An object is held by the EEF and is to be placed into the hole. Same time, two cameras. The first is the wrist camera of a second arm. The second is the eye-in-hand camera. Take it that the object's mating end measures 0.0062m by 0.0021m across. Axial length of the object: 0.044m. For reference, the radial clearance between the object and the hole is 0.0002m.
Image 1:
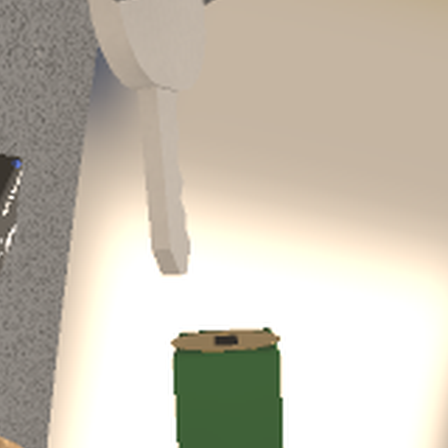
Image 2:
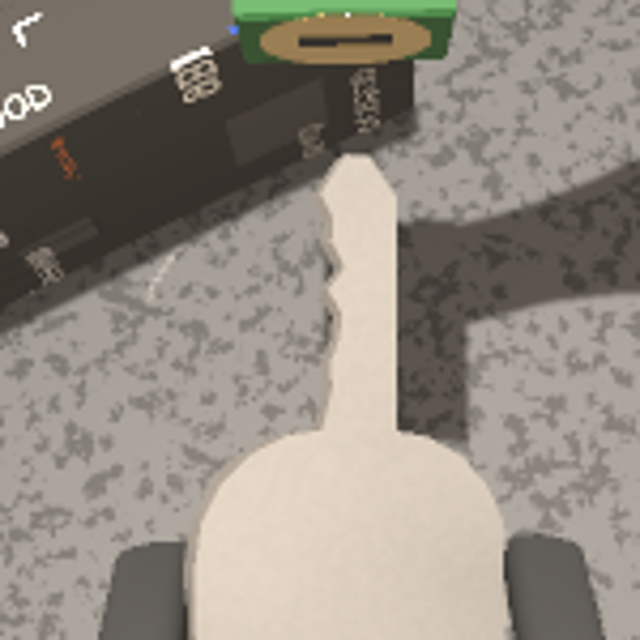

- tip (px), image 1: (174, 274)
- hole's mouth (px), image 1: (225, 340)
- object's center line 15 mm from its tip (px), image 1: (162, 136)
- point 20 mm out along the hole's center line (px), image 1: (217, 156)
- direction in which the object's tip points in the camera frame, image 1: [0.08, 0.96, 0.28]
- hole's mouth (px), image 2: (345, 40)
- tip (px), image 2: (352, 157)
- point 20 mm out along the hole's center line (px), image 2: (352, 318)
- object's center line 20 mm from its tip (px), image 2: (351, 430)
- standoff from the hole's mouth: 7 mm
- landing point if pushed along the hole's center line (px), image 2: (350, 60)
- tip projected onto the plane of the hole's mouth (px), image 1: (178, 343)
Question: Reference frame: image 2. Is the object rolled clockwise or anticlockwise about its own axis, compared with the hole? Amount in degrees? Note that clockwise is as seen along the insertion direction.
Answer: 20 degrees clockwise
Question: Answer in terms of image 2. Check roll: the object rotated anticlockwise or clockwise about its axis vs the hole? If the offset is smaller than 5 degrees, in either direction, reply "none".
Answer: clockwise
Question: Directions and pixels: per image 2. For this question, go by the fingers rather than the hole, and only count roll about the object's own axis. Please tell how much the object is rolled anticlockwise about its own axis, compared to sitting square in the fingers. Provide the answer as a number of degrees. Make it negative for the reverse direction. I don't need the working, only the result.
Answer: -20
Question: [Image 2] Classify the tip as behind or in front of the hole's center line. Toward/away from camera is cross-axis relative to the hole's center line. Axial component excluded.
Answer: behind
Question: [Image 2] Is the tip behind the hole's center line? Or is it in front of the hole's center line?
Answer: behind
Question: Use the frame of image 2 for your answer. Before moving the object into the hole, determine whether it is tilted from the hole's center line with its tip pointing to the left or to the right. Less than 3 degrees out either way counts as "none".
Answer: none
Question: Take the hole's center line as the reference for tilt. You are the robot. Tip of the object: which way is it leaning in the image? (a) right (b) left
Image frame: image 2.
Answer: a
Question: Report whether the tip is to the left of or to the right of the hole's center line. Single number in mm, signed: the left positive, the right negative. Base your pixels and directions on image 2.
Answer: 0
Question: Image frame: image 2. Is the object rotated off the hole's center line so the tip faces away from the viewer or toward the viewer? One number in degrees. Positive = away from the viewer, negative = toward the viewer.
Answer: -2
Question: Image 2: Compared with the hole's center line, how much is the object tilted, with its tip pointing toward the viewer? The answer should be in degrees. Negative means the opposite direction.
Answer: 2
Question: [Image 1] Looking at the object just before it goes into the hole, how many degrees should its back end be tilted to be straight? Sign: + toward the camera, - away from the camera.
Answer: +2°
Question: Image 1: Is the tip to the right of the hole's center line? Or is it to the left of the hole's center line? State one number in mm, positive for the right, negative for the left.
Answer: -5
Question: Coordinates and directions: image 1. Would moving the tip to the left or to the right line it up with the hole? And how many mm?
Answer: 5 mm right
